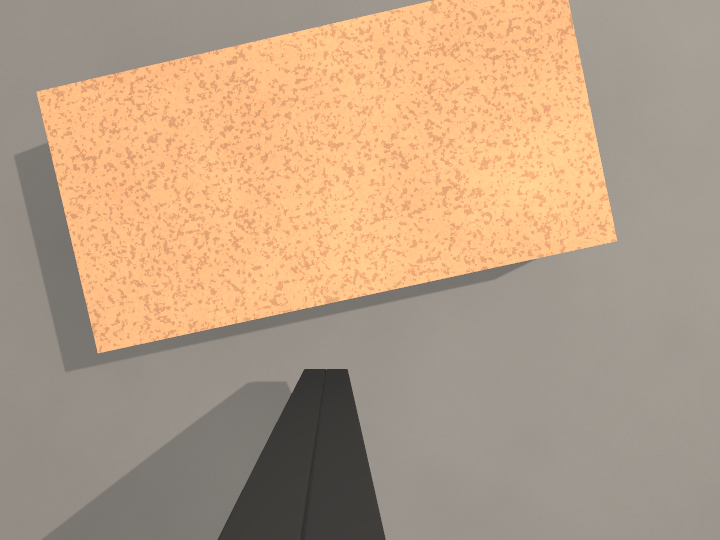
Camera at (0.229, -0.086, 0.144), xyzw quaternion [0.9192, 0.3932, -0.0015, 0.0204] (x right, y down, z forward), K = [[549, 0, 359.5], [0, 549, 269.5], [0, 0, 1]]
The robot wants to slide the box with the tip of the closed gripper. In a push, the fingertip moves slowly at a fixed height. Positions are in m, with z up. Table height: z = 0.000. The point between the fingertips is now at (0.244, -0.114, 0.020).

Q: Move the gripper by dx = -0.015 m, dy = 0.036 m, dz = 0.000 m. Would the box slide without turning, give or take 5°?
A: No.
